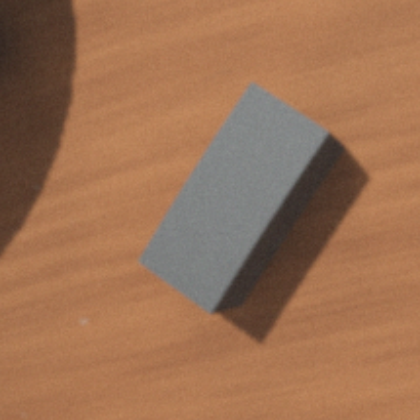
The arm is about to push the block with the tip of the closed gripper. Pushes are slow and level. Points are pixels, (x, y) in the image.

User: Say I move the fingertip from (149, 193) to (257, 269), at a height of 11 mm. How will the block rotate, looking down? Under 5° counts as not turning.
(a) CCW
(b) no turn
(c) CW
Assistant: a
